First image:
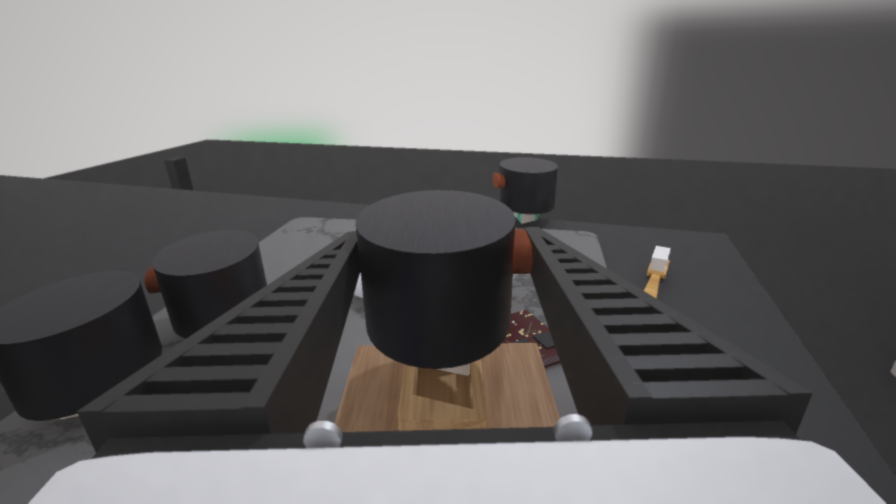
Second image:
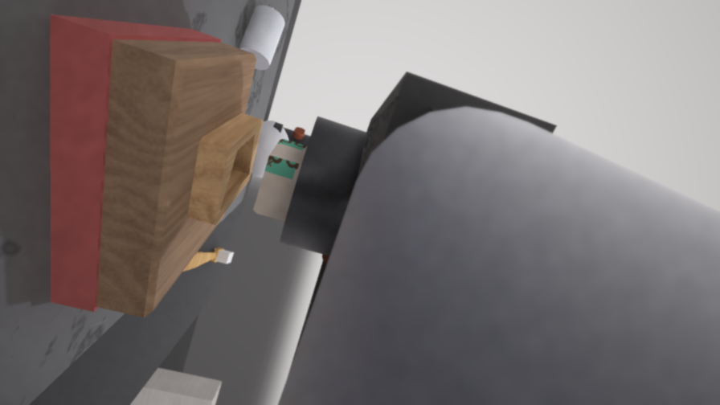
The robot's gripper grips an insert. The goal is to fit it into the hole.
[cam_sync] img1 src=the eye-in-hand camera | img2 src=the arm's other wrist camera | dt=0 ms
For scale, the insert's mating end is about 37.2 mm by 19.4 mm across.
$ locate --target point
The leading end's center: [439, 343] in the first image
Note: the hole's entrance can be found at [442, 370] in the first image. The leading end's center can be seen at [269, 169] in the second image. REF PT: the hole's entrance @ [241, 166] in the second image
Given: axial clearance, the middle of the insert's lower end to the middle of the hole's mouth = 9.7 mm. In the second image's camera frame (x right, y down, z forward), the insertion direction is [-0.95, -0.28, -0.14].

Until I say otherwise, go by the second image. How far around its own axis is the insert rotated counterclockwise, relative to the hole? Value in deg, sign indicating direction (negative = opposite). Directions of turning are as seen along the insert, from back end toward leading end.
1

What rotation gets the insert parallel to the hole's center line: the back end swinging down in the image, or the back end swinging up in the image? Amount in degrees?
0°

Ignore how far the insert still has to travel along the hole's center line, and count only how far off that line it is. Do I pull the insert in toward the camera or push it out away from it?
Pull it in toward the camera, 2 mm.

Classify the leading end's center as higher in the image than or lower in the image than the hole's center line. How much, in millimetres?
higher, 2 mm

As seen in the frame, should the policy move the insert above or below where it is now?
Below
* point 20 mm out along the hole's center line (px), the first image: [441, 323]
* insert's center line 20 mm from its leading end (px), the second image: [319, 184]
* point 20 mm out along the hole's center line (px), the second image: [294, 182]
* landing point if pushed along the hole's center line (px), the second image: [244, 161]
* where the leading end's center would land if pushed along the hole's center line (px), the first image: [439, 365]
